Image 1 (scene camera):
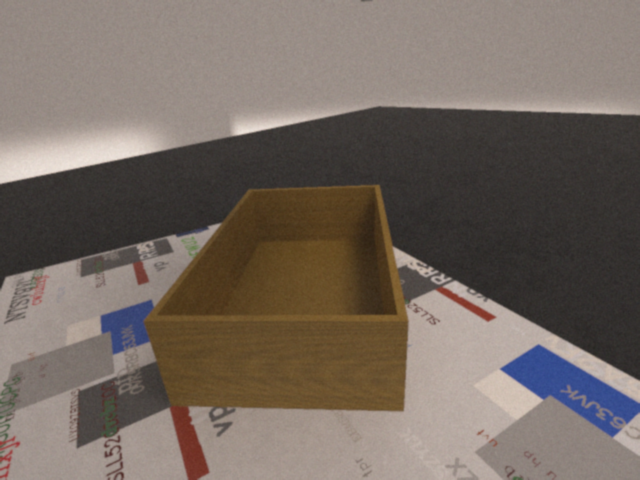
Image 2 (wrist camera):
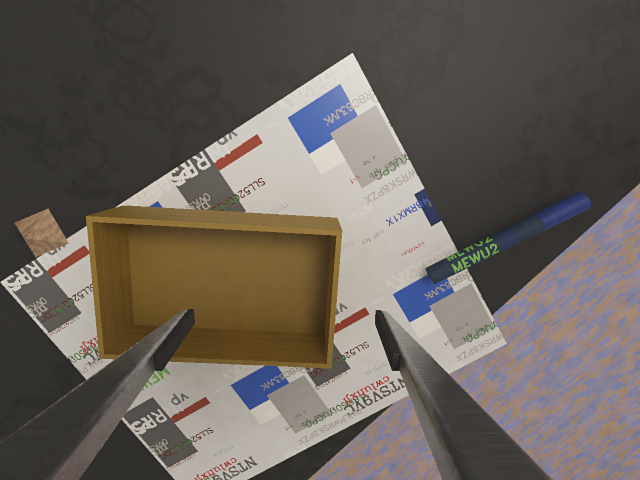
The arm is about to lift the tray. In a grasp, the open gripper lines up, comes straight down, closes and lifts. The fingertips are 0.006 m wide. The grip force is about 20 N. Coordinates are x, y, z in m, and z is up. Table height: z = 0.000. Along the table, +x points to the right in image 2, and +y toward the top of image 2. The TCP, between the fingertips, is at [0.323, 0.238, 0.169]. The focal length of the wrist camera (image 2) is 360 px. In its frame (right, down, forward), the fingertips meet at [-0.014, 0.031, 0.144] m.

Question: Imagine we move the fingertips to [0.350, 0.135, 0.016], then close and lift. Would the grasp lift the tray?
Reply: No.
